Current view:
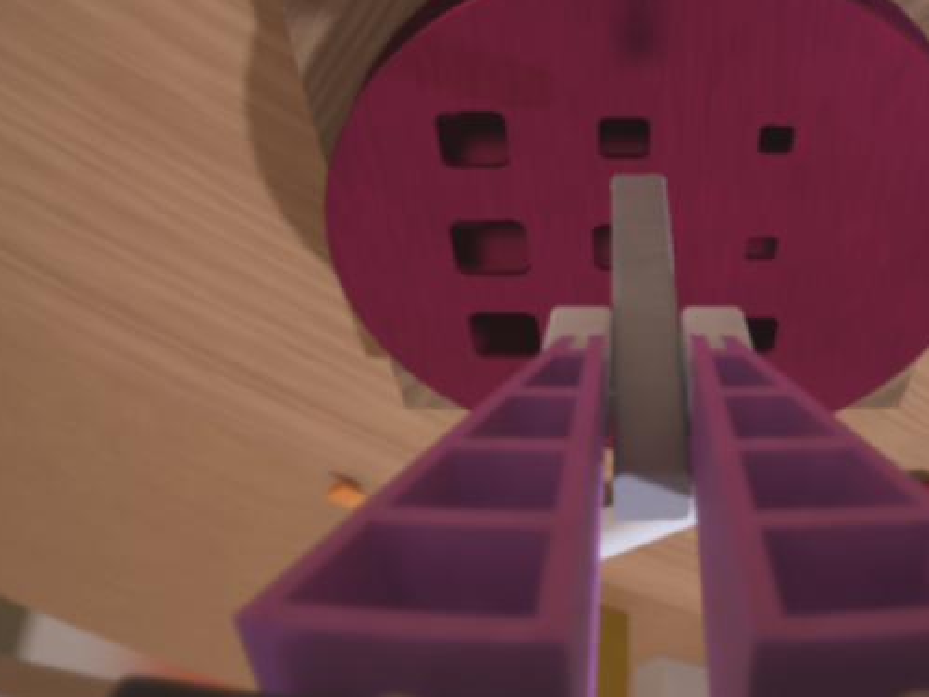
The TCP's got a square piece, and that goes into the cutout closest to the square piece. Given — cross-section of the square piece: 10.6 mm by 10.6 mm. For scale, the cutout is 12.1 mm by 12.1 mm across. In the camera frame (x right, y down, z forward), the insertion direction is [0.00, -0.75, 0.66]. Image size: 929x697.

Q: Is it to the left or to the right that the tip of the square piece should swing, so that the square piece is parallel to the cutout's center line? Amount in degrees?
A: 1 degree right
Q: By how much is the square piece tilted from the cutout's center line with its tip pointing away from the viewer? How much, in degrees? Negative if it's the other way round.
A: 7
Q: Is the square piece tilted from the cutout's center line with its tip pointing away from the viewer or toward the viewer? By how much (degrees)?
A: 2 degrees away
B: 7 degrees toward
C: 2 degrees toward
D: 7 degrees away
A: D
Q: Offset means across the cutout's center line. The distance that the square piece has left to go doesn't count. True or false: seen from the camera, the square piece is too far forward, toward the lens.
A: True
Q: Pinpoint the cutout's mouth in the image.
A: (623, 138)
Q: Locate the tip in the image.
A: (638, 196)
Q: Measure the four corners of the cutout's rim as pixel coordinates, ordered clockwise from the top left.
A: (596, 117), (650, 117), (649, 158), (598, 158)
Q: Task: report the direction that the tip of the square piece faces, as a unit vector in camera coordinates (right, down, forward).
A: [-0.03, -0.66, 0.75]
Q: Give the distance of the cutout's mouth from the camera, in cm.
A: 19.9 cm
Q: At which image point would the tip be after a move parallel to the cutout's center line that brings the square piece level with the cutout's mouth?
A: (638, 110)
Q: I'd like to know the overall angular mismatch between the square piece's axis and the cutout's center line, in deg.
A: 7
